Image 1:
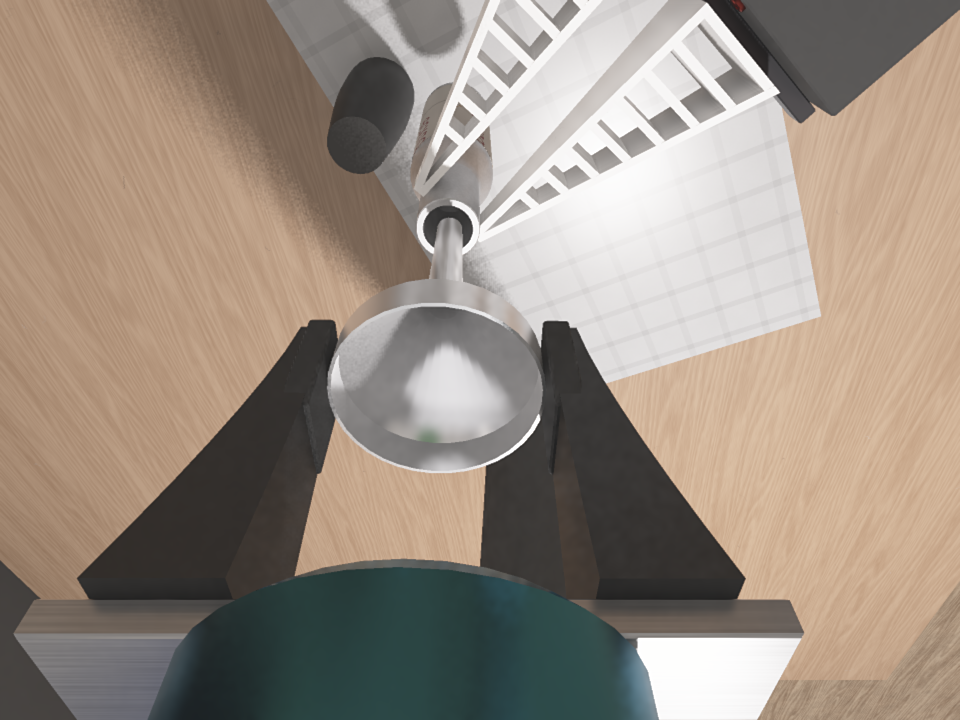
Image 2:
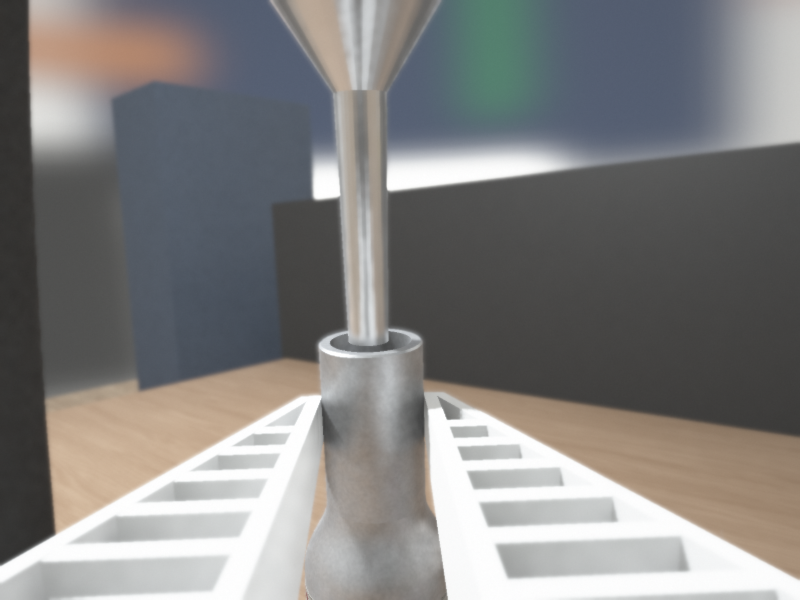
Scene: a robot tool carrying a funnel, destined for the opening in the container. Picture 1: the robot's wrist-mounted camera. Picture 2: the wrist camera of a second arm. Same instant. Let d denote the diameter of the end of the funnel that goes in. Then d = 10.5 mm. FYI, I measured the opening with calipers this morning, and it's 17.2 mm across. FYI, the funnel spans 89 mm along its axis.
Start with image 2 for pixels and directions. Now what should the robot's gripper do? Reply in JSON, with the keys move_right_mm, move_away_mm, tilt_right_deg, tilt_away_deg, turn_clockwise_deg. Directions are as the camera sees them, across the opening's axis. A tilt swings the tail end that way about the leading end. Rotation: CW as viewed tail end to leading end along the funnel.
{"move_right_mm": 0.4, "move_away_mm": 0.4, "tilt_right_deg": 0, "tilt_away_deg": 0, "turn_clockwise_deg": 0}
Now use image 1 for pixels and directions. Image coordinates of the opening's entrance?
[448, 229]
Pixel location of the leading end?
[449, 229]
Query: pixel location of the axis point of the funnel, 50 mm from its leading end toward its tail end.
[444, 306]
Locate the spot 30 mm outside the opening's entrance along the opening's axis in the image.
[445, 271]
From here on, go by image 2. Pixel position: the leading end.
[368, 340]
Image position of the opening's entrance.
[370, 340]
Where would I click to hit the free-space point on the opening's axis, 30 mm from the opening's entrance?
[365, 196]
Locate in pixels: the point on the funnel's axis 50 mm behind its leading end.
[360, 91]
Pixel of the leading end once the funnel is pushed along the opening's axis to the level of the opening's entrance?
[368, 341]
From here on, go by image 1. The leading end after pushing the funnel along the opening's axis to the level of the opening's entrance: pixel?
[449, 229]
